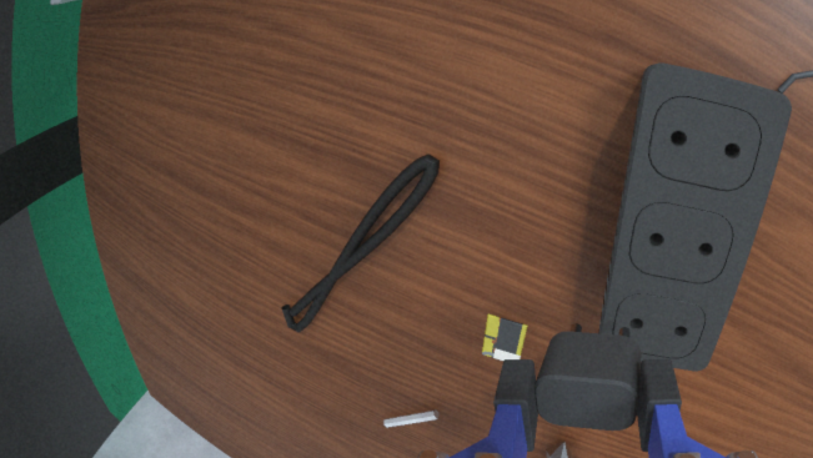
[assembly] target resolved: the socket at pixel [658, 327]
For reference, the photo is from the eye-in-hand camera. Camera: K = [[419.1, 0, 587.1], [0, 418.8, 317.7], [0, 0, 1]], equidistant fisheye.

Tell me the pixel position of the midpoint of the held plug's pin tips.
(600, 329)
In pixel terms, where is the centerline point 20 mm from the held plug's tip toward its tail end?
(594, 360)
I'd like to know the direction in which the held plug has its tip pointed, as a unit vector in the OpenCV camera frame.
[0.14, -0.54, 0.83]
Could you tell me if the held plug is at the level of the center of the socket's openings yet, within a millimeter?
No
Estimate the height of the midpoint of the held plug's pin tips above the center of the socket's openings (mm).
10.1
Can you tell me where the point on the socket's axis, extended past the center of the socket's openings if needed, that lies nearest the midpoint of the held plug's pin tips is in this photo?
(659, 342)
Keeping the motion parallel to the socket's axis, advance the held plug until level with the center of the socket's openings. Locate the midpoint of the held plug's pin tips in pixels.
(602, 314)
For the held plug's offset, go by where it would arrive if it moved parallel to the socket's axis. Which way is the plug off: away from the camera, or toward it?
toward
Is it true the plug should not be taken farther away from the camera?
No
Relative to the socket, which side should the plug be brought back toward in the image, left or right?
Right
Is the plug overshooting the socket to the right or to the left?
left
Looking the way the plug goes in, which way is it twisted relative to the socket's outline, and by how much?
Counterclockwise, 8°
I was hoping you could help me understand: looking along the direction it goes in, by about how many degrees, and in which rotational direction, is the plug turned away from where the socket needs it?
8° counterclockwise
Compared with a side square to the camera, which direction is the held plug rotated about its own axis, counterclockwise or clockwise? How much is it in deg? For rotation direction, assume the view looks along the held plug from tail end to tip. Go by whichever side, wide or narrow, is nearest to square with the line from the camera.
8 deg counterclockwise
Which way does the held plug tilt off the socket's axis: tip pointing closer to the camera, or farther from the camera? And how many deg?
1 deg farther
